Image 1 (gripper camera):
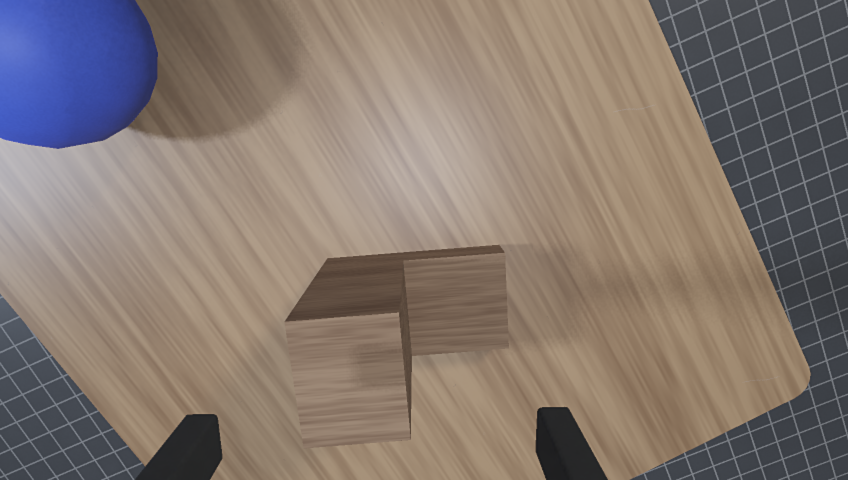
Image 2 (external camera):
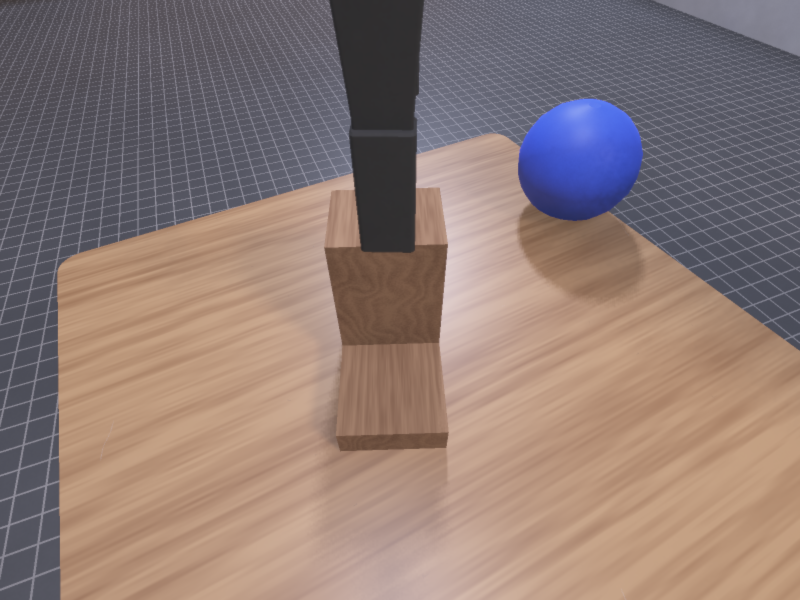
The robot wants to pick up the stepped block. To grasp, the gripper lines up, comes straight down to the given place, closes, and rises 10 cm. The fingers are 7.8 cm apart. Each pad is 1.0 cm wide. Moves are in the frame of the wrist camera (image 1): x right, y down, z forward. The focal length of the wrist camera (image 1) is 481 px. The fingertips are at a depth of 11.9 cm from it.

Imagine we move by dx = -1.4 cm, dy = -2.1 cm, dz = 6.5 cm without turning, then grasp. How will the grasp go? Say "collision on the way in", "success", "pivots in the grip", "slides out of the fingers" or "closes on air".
success

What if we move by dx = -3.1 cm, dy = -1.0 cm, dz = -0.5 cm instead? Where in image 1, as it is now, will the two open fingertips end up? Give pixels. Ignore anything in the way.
(82, 403) and (410, 396)

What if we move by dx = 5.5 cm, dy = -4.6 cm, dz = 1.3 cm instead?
(442, 250) and (723, 246)

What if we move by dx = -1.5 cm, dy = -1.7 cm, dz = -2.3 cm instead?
(93, 398) and (486, 390)
